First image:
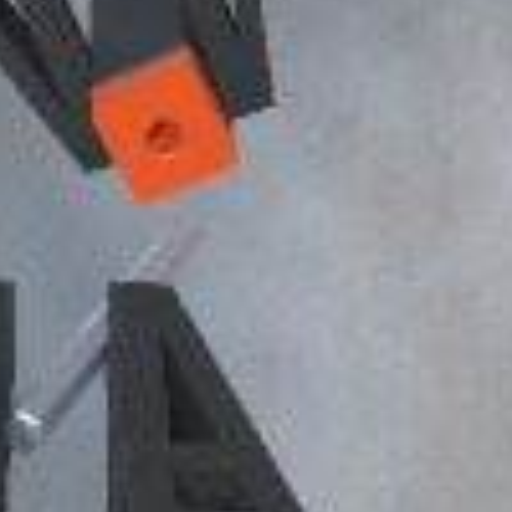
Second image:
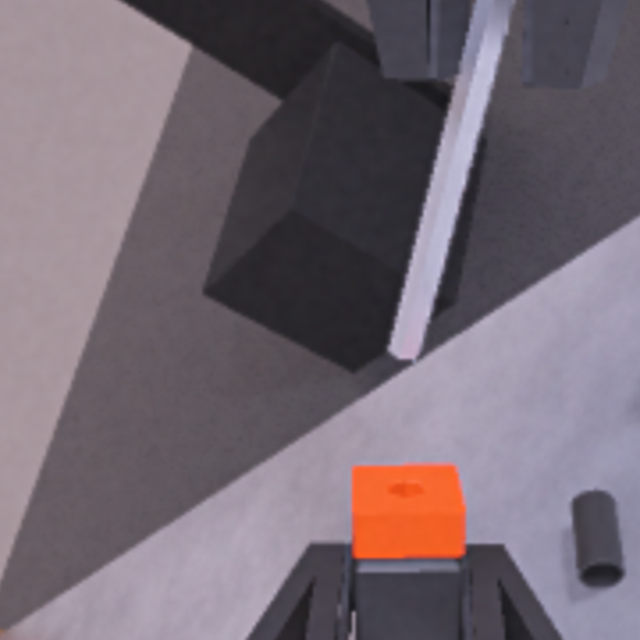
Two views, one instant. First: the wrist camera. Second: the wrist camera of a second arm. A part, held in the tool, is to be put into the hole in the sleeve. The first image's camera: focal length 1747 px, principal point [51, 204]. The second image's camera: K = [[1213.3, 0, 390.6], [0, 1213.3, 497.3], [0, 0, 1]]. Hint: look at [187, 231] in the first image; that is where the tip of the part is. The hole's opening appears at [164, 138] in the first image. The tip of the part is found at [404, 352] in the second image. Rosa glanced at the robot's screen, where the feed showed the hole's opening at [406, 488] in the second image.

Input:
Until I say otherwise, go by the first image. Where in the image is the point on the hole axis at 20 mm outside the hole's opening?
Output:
[172, 224]

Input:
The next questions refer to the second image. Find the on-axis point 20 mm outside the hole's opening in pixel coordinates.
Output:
[407, 327]

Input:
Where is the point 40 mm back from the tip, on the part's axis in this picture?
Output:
[491, 17]

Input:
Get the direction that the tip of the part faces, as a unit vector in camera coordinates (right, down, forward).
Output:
[-0.20, 0.71, 0.67]

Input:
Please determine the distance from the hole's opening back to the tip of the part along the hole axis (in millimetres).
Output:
16 mm

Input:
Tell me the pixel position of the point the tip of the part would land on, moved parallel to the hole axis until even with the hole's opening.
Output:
[403, 475]

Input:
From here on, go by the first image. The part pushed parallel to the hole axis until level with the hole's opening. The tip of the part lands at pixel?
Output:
[180, 163]

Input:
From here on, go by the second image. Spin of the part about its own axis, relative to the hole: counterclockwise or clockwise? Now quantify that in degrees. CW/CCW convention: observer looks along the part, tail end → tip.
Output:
Unclear from this view: somewhere between 42° clockwise and 2° clockwise. I'd look again from closer, or from another side.

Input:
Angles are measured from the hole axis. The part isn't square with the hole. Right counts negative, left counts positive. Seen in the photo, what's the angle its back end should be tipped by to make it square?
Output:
12°

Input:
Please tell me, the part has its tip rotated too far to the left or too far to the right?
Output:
Too far to the left.

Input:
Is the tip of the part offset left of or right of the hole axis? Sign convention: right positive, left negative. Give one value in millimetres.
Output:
0

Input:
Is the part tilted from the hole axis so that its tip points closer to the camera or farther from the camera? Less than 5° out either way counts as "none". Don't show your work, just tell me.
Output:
Farther

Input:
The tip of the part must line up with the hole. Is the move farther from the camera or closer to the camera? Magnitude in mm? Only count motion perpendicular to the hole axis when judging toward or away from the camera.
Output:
Closer, 4 mm

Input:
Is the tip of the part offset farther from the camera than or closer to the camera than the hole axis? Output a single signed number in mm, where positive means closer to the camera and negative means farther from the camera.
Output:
-4

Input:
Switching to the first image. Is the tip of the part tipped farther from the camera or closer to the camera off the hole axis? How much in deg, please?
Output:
Farther, 14°

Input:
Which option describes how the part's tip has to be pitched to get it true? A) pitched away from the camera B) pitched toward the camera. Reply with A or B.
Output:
B
